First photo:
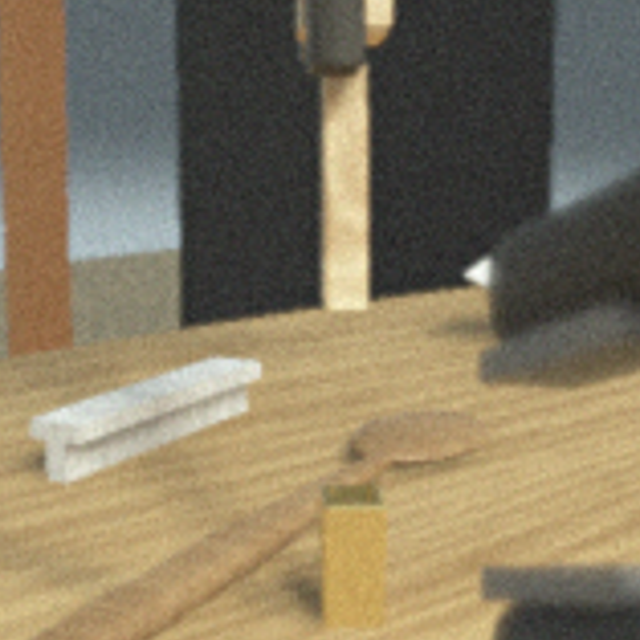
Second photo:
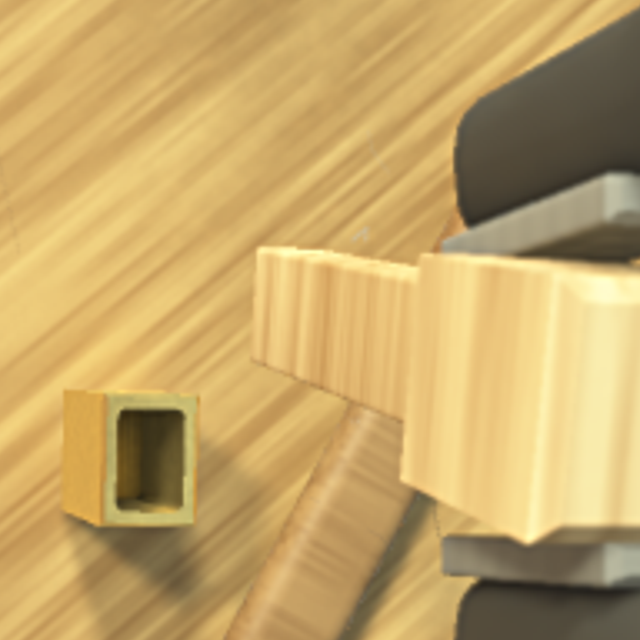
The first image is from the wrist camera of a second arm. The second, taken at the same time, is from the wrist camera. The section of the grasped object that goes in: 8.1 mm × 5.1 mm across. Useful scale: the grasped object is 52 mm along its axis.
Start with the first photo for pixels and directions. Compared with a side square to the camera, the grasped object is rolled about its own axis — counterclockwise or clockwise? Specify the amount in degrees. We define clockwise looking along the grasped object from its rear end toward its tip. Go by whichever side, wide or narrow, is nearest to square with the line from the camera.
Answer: Unclear from this view: probably between 20° clockwise and 11° counterclockwise. I'd look again from closer, or from another side.
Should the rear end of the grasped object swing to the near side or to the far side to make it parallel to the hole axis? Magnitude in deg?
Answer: Near side, 7°
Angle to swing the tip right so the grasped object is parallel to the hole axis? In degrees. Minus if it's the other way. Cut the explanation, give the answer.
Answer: 0
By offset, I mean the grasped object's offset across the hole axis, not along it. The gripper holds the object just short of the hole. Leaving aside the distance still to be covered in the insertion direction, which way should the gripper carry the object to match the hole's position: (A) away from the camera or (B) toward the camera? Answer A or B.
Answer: A
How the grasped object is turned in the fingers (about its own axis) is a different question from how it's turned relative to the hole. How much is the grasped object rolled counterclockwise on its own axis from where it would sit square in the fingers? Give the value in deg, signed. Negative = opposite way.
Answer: 0
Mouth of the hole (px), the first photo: (353, 495)
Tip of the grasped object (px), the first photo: (344, 308)
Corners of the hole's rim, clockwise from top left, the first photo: (329, 486), (371, 485), (377, 504), (333, 504)
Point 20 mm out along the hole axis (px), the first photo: (354, 358)
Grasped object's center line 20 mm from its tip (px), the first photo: (343, 155)
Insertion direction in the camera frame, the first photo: [0.00, 0.94, 0.34]
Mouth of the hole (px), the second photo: (150, 460)
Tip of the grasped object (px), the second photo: (287, 306)
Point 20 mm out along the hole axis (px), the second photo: (213, 475)
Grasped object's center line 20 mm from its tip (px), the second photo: (392, 336)
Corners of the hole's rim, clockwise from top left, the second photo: (117, 407), (186, 409), (183, 512), (115, 512)
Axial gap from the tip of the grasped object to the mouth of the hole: 29.2 mm
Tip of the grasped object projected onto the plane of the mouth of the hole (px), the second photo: (181, 317)
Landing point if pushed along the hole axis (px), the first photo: (342, 521)
